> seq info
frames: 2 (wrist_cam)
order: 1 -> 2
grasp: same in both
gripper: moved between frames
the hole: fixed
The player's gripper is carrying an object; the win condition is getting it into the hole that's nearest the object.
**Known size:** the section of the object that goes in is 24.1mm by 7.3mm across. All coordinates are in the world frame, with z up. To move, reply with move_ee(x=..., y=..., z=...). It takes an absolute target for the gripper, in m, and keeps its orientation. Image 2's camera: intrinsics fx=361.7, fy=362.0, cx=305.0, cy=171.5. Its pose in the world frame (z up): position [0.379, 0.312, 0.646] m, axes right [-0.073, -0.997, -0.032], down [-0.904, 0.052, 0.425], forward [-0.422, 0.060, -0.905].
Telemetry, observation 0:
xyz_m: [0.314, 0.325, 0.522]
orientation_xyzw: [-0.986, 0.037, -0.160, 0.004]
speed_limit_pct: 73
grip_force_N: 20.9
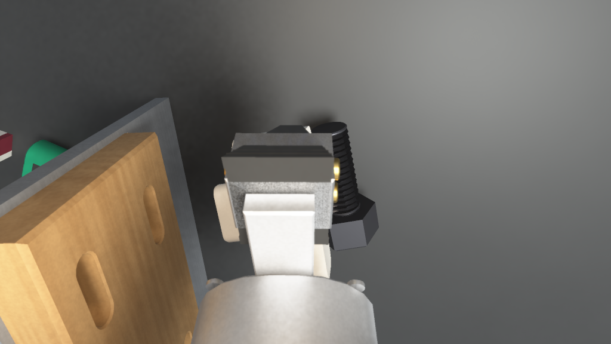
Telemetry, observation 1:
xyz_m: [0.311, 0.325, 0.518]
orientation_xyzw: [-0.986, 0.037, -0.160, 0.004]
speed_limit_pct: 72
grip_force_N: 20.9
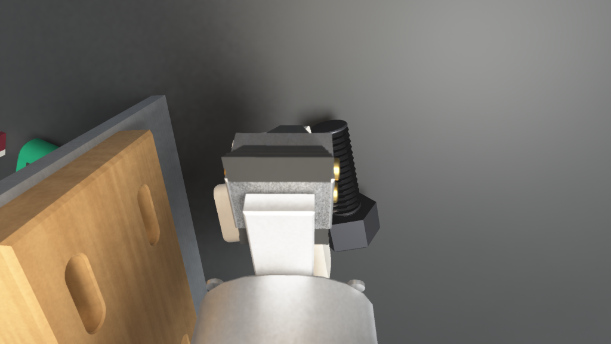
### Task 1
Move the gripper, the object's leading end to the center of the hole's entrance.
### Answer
move_ee(x=0.313, y=0.353, z=0.520)
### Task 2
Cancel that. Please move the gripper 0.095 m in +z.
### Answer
move_ee(x=0.311, y=0.325, z=0.613)
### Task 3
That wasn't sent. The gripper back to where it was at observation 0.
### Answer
move_ee(x=0.314, y=0.325, z=0.522)
